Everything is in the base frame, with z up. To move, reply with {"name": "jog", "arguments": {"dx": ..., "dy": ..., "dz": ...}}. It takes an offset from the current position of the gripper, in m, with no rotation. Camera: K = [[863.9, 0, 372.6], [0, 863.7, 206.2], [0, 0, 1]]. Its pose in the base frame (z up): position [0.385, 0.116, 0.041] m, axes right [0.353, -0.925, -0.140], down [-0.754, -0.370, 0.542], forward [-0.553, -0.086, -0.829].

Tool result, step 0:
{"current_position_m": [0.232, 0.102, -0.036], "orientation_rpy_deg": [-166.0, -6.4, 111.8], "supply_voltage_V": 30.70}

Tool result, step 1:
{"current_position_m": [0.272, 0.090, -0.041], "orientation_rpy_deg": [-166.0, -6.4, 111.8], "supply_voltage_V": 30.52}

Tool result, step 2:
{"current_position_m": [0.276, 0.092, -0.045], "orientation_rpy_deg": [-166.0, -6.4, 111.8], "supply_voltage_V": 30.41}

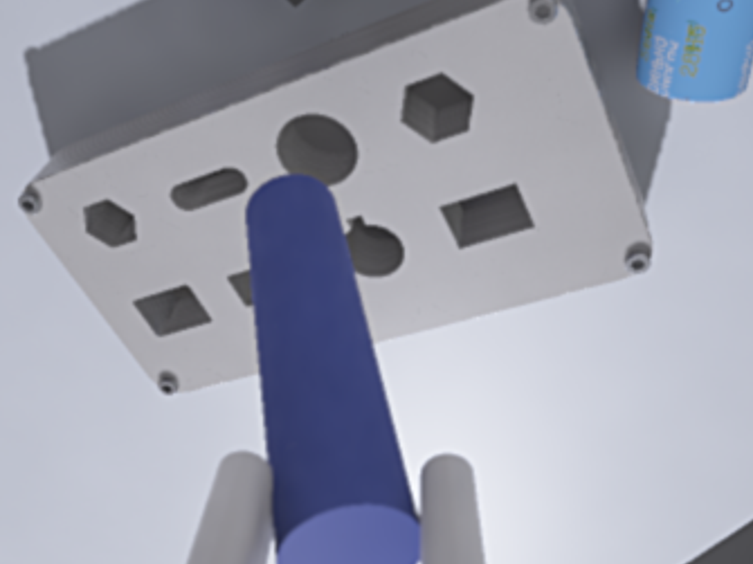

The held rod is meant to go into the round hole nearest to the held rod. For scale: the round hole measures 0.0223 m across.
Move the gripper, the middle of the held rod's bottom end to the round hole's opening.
{"name": "jog", "arguments": {"dx": 0.000, "dy": 0.000, "dz": -0.030}}

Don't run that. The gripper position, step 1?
[0.272, 0.090, -0.041]

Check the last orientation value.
[-166.0, -6.4, 111.8]

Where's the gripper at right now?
[0.276, 0.092, -0.045]
